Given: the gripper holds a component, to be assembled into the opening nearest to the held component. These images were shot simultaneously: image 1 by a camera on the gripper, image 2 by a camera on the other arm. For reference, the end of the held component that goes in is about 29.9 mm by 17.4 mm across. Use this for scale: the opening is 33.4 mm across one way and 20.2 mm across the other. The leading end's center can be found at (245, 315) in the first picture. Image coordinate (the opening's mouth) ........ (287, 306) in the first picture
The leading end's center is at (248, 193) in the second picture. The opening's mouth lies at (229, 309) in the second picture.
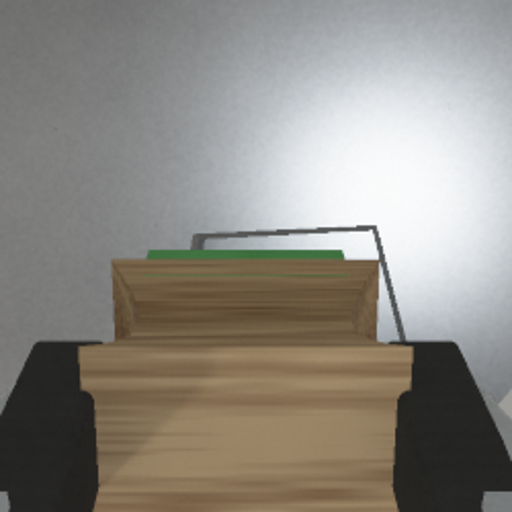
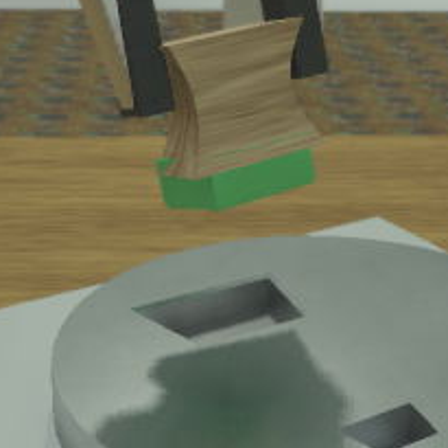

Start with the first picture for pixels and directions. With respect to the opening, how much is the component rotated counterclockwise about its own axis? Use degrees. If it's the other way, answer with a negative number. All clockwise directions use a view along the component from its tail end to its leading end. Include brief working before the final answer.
Across its leading end, its midline runs from (130, 315) to (361, 315)
Matched to the opening, that would run from (130, 323) to (361, 308)
So it's rolled about 4° clockwise
Final answer: -4

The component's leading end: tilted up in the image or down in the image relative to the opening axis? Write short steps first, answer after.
Leading end at (245, 315)
30 mm back along its center line: (245, 428)
If it were straight, that would be at (212, 350)
The difference has a component of 79.7 px down in the image
At about 10.49 px/mm, that's 79.7 / 10.49 = 7.6 mm
Its tail end leans asin(7.6 / 30) = 15° that way, so its leading end points up in the image
Final answer: Up

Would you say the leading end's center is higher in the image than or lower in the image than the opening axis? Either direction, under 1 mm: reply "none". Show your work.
Leading end at (245, 315), opening at (287, 306)
Gap along the axis ≈ 25.7 mm
Pushed straight in, it lands at (264, 296)
Its miss has a component of 9.0 px up in the image
Scale that way ≈ 6.95 px/mm
Offset = 9.0 / 6.95 = 1.3 mm
Final answer: Higher

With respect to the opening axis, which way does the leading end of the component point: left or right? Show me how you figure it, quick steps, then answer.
Leading end at (245, 315)
30 mm back along its center line: (245, 428)
If it were straight, that would be at (212, 350)
The difference has a component of 31.7 px right
At about 10.56 px/mm, that's 31.7 / 10.56 = 3.0 mm
Its tail end leans asin(3.0 / 30) = 6° that way, so its leading end points left
Final answer: Left
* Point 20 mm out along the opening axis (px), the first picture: (277, 321)
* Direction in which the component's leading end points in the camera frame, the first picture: [0.00, -0.37, 0.93]
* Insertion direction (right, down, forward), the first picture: [0.10, -0.12, 0.99]
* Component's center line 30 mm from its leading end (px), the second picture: (219, 47)
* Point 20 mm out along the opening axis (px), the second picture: (230, 220)
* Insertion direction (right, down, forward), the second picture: [-0.03, 0.95, 0.30]
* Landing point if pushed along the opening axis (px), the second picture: (246, 308)

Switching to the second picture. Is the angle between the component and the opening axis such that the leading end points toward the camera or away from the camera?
Toward

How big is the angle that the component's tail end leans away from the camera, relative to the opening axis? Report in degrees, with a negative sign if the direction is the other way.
10

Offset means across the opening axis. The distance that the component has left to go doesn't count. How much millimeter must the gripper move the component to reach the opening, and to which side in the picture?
3.6 mm to the left
